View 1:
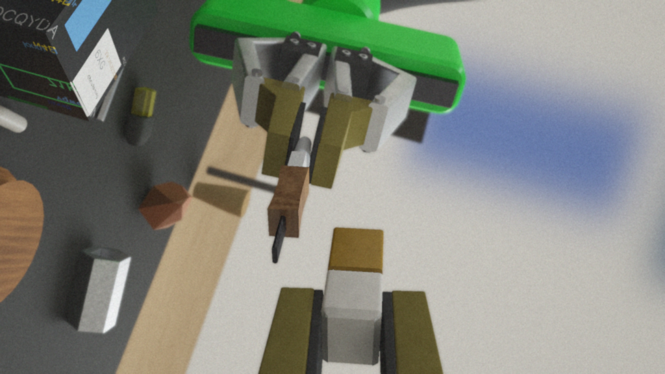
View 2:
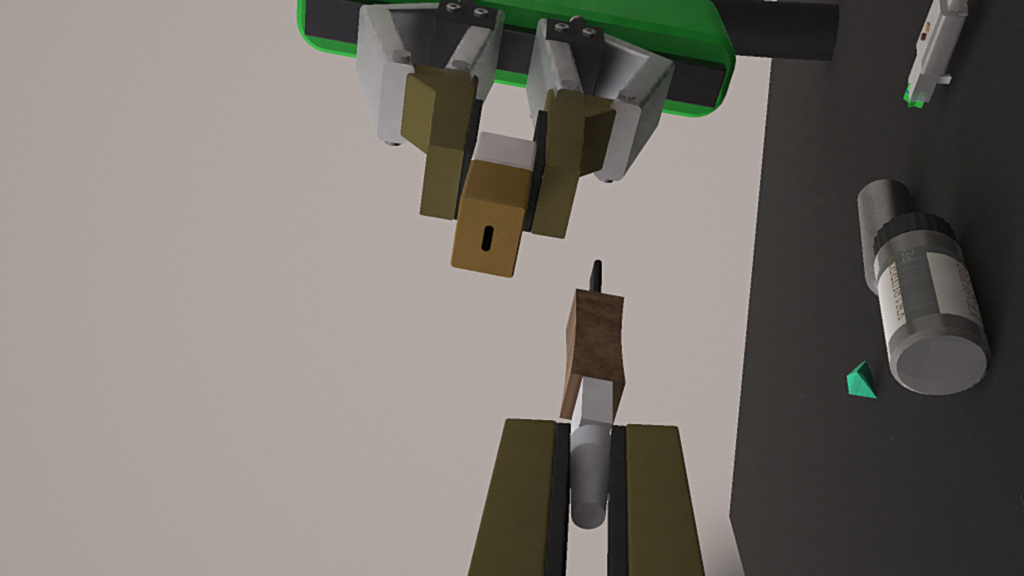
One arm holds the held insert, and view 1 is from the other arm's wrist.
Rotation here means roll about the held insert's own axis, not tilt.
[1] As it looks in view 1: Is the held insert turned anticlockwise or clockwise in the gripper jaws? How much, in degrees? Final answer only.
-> anticlockwise, 10°
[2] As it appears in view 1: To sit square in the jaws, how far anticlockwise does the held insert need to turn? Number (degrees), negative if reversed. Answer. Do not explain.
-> -10
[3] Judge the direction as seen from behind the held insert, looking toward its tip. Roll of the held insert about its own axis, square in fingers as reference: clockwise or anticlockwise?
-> clockwise
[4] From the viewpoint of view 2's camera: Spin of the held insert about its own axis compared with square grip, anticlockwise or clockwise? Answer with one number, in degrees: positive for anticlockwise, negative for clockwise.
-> -10
